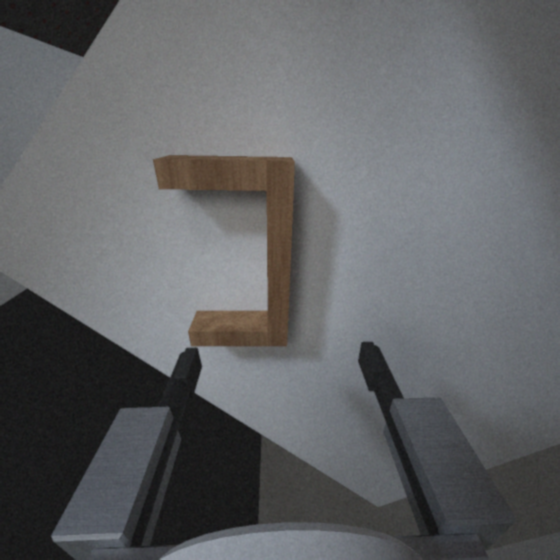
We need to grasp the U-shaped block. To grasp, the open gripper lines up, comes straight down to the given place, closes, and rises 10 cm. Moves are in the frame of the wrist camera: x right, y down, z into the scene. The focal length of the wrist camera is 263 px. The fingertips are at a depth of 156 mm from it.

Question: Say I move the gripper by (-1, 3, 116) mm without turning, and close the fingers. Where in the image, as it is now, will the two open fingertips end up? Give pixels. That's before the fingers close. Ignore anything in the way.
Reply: (233, 327) and (324, 324)

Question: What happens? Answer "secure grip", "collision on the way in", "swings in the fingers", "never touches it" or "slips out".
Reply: collision on the way in

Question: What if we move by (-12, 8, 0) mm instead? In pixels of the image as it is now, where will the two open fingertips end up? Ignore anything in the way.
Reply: (180, 370) and (339, 365)

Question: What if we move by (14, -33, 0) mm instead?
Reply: (224, 300) and (382, 295)
